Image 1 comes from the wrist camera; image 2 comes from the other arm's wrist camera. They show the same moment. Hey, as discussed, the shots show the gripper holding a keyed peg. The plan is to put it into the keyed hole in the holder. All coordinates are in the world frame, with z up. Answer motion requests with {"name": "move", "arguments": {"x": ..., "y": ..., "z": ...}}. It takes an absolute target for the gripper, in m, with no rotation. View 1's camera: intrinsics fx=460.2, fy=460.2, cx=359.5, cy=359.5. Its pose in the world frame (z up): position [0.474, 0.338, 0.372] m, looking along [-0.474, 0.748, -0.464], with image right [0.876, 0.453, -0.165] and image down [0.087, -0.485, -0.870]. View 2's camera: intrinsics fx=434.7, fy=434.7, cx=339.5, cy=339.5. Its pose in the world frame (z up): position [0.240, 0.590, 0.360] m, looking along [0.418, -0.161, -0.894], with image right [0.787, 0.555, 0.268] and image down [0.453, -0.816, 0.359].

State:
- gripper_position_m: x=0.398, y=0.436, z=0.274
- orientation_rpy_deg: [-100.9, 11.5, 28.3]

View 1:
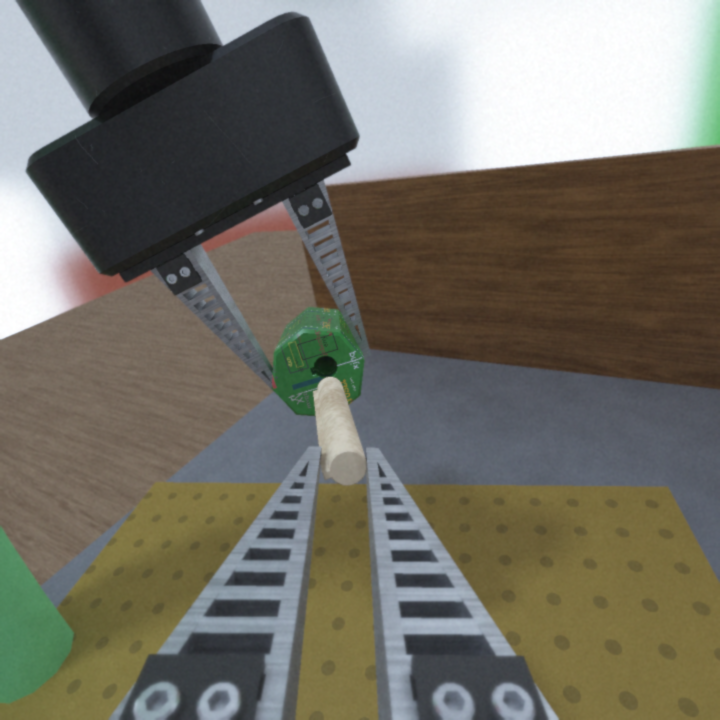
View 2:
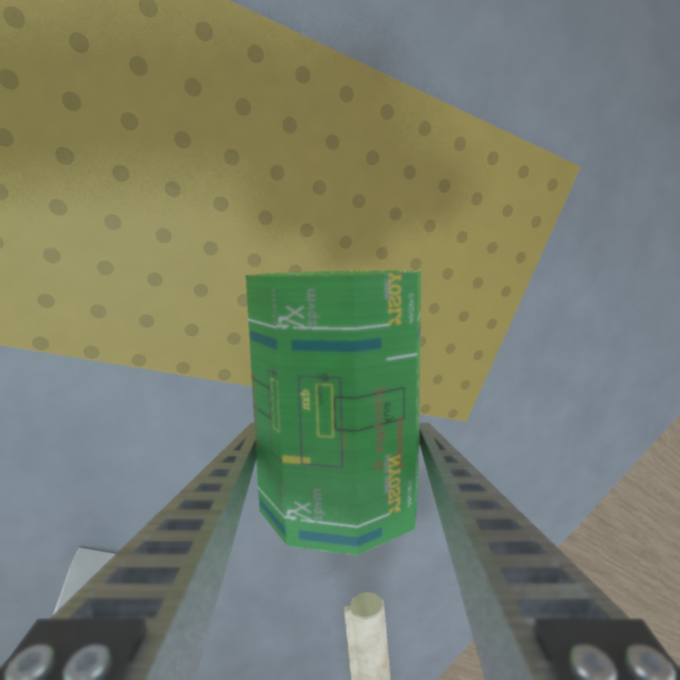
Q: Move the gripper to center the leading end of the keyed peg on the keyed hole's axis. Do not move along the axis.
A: {"name": "move", "arguments": {"x": 0.396, "y": 0.435, "z": 0.274}}
